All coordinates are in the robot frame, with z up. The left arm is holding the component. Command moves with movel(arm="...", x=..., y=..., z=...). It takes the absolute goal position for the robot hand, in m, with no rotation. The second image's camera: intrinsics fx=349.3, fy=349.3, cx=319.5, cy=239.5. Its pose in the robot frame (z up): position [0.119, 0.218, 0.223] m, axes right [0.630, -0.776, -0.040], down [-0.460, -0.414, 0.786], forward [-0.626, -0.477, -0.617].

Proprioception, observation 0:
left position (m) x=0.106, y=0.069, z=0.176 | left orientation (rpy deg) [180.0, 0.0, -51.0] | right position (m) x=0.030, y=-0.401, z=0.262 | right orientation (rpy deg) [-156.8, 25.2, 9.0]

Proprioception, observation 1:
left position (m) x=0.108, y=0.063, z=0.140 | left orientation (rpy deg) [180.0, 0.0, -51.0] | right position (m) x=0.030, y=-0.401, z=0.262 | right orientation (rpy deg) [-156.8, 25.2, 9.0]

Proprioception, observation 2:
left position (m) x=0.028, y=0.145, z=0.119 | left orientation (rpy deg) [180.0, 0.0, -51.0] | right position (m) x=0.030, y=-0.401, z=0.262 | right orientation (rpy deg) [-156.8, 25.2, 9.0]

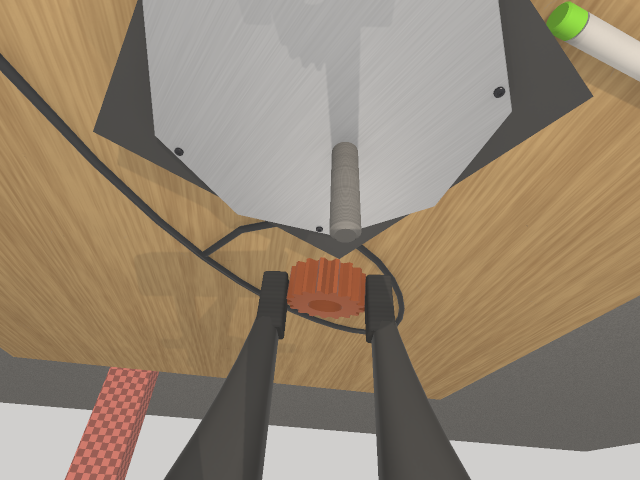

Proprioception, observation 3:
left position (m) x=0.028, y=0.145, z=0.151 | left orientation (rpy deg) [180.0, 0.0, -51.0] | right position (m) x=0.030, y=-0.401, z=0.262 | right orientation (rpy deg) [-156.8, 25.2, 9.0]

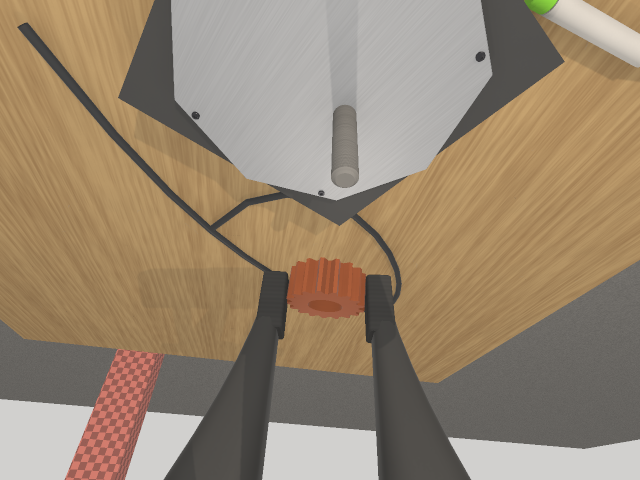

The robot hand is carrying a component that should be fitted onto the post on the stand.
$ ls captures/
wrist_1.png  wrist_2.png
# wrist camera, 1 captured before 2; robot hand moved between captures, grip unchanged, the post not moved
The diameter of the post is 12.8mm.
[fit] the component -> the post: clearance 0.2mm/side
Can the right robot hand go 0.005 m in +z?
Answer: movel(arm="right", x=0.030, y=-0.401, z=0.267)

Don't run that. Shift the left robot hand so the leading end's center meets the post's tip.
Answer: movel(arm="left", x=0.040, y=0.146, z=0.107)
